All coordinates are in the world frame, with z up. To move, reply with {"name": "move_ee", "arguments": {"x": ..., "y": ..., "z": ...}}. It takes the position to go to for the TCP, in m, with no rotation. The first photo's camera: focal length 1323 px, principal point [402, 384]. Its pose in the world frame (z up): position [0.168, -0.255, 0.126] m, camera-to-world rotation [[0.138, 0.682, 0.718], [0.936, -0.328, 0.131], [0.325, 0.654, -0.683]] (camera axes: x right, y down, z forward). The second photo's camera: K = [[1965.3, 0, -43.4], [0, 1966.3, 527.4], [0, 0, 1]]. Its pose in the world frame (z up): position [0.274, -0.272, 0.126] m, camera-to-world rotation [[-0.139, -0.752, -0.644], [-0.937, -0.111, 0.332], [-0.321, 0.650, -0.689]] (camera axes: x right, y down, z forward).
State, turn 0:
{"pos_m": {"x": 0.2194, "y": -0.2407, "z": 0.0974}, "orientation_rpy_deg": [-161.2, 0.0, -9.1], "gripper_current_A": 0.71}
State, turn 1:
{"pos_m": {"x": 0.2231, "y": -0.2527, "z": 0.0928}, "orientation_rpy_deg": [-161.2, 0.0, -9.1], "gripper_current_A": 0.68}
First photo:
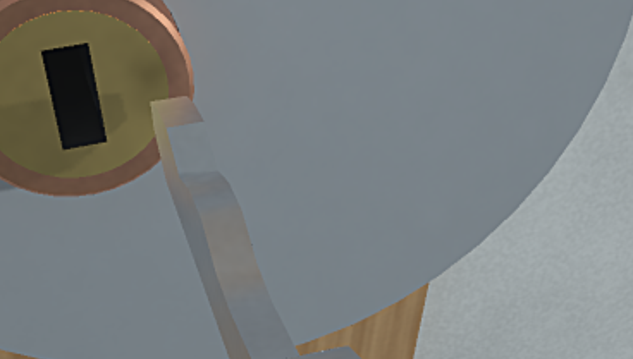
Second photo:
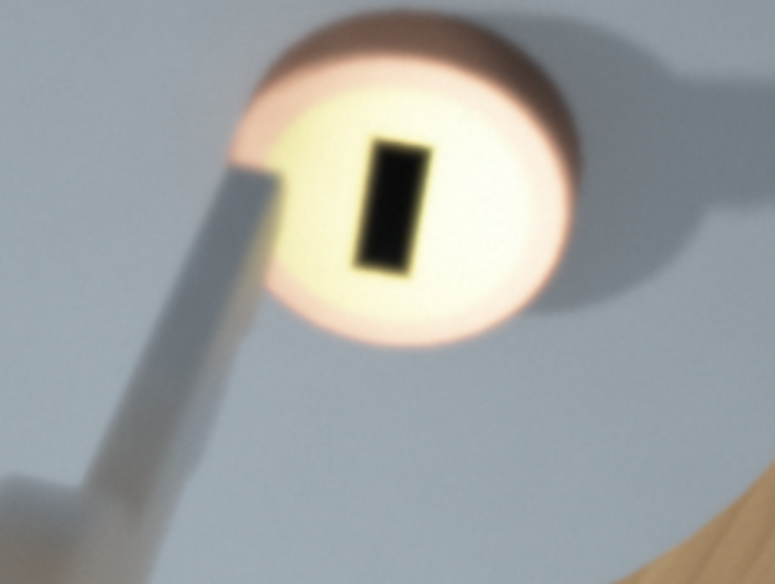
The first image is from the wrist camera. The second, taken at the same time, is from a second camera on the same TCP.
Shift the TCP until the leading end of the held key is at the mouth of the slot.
{"name": "move_ee", "arguments": {"x": 0.2214, "y": -0.2587, "z": 0.0900}}
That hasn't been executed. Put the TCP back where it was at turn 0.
{"name": "move_ee", "arguments": {"x": 0.2194, "y": -0.2407, "z": 0.0974}}
